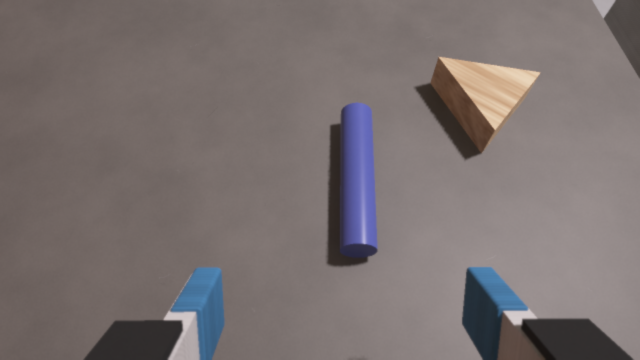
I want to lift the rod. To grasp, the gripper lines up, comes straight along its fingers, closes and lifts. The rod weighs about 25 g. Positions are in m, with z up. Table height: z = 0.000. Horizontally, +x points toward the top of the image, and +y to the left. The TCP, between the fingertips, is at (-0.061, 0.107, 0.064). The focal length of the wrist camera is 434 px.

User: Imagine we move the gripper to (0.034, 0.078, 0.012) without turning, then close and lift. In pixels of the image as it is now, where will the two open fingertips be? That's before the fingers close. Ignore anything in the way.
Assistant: (308, 159) and (458, 159)

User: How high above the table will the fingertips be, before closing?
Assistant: 0.012 m

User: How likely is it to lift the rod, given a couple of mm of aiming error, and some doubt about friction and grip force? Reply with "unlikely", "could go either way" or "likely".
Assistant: likely

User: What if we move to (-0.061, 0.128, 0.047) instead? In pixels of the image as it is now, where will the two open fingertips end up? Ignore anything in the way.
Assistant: (177, 310) and (396, 309)

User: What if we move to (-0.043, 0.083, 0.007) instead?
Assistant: (296, 294) and (471, 293)

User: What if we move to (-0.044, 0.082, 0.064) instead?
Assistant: (294, 251) and (521, 251)

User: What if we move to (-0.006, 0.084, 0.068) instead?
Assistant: (291, 165) and (497, 164)

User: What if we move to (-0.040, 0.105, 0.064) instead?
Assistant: (234, 243) and (459, 242)

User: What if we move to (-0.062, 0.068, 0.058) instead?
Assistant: (329, 304) and (561, 303)

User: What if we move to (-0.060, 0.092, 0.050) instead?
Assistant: (269, 305) and (491, 304)
